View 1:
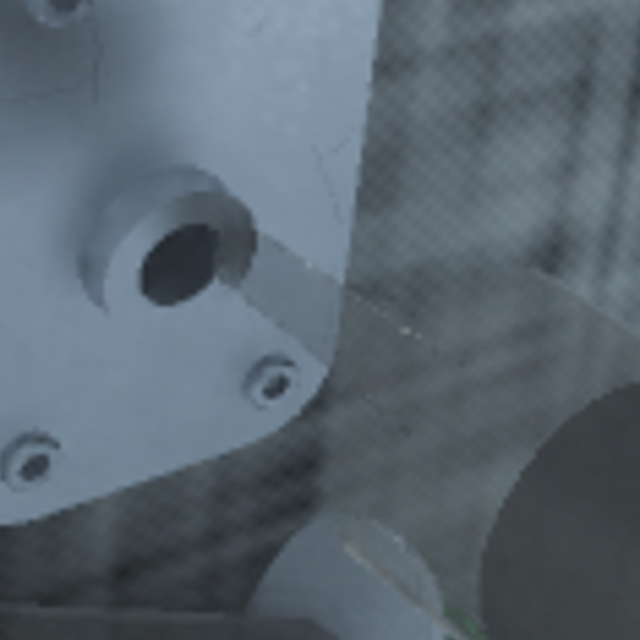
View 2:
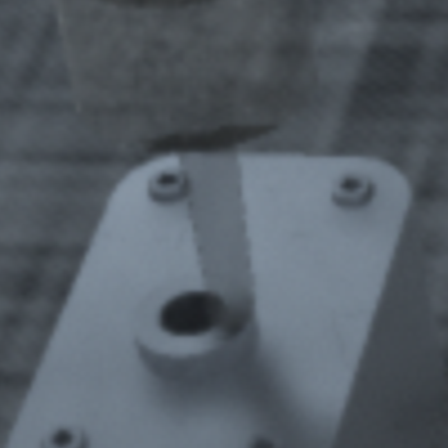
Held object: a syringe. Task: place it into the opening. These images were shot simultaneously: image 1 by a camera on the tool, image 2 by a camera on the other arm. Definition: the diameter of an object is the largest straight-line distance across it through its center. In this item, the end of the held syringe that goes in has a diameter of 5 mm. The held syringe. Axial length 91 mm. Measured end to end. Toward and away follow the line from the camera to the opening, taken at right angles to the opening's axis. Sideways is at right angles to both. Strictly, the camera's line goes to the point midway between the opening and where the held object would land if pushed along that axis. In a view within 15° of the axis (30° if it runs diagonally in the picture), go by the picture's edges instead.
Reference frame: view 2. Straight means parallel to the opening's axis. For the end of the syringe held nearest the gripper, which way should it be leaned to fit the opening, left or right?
left
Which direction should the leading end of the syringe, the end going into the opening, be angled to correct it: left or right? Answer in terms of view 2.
right
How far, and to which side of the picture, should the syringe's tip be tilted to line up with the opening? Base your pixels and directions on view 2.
4.7° to the right
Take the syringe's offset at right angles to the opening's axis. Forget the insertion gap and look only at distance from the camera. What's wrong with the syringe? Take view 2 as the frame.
Too close to the camera.
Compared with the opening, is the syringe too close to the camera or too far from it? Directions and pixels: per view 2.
Too close
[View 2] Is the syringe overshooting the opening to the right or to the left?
right
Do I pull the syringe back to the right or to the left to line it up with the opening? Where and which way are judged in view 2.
left
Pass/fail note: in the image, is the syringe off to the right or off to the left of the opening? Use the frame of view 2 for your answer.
Off to the right
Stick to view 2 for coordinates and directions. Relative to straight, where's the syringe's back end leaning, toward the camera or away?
It's leaning away from the camera.
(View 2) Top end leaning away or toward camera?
away
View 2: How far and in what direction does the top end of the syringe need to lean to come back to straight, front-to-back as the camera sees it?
2.8° toward the camera
